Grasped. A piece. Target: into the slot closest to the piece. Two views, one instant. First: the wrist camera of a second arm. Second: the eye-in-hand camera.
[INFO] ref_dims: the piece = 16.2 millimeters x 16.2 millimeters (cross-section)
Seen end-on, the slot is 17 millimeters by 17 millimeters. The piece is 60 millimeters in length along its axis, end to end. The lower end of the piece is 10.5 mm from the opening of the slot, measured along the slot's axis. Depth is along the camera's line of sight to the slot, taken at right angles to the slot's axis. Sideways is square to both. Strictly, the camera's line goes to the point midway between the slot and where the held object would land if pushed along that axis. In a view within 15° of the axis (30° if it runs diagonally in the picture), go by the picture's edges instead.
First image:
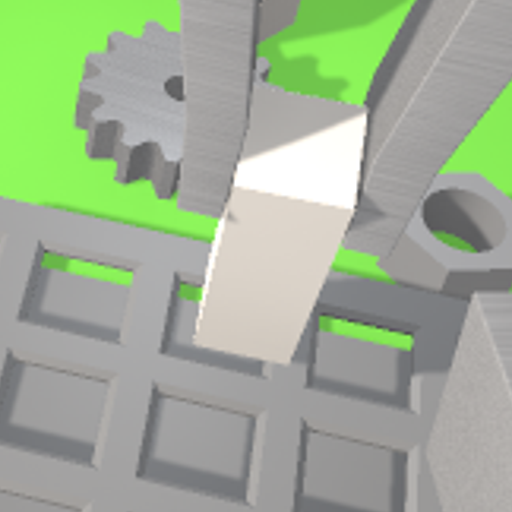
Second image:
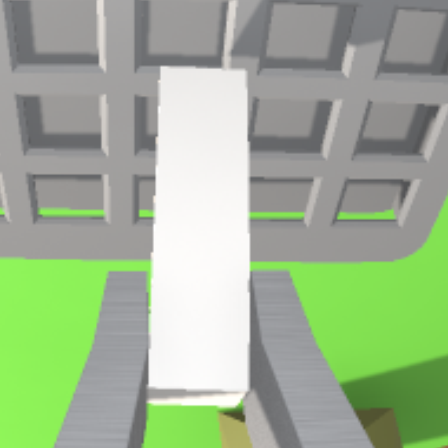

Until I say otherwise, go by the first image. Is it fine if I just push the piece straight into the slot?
No. Tilt the piece's rear end 16° further from the camera, pivoting on its leading end. Move the piece 0.004 m to the left and 0.004 m further from the camera. Then slide it straight in.
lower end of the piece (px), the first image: (247, 311)
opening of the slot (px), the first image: (221, 323)
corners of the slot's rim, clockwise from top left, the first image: (181, 277), (273, 298), (263, 371), (168, 349)
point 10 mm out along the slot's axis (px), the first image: (232, 288)
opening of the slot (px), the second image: (183, 37)
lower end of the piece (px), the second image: (200, 89)
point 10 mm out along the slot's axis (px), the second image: (185, 69)
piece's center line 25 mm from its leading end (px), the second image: (199, 207)
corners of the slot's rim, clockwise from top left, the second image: (142, 2), (229, 4), (222, 69), (141, 68)
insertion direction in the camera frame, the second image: [0.02, -0.76, 0.65]
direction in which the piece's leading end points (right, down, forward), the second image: [0.05, -0.91, 0.41]
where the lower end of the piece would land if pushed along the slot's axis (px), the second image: (198, 55)
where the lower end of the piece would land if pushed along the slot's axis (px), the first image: (236, 348)
